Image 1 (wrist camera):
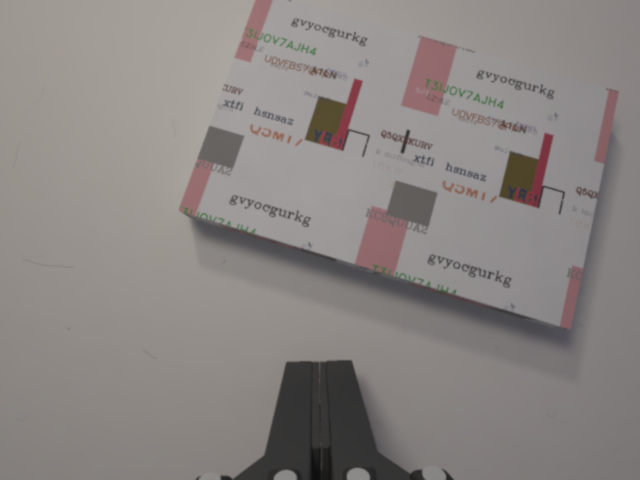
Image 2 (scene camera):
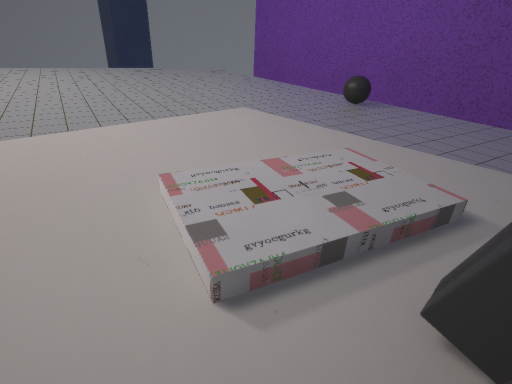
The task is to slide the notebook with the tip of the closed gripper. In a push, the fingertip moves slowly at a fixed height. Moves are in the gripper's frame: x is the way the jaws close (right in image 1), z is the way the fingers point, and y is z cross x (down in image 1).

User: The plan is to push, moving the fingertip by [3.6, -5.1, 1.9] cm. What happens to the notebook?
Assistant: It slides, and turns counterclockwise by about 15° (seen from above).

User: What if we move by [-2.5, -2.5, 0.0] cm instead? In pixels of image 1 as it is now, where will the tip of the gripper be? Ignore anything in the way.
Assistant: [242, 325]

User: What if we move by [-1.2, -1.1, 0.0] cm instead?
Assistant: [281, 363]

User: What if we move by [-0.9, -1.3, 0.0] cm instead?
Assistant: [290, 357]

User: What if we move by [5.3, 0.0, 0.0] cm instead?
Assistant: [474, 388]
